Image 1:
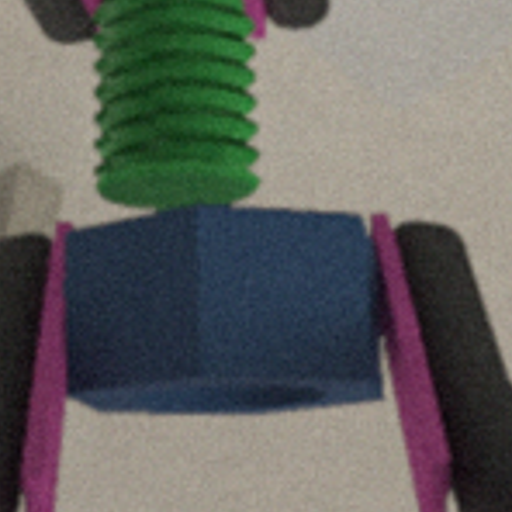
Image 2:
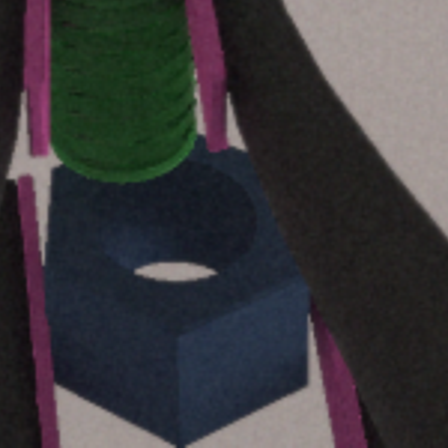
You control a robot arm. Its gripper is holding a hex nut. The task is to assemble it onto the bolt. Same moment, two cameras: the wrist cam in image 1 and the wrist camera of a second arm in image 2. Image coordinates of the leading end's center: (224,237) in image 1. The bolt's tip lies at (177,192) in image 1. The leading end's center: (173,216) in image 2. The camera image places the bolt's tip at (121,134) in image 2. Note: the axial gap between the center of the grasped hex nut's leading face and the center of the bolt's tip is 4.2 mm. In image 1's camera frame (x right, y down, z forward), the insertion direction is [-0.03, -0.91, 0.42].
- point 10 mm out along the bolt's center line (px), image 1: (181,339)
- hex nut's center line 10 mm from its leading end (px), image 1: (229,394)
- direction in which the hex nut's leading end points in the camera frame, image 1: [-0.02, -0.91, 0.41]
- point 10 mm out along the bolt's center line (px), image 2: (126,239)
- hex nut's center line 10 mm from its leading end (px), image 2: (176,321)
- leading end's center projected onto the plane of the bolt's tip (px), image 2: (171,170)
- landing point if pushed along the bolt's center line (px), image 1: (222,175)
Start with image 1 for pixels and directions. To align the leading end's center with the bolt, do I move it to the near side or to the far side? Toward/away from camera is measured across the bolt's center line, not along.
far side
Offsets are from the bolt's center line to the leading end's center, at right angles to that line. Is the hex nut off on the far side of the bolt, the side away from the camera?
No
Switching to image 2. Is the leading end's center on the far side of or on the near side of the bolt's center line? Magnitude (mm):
4 mm to the near side
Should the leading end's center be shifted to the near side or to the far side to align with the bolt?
far side
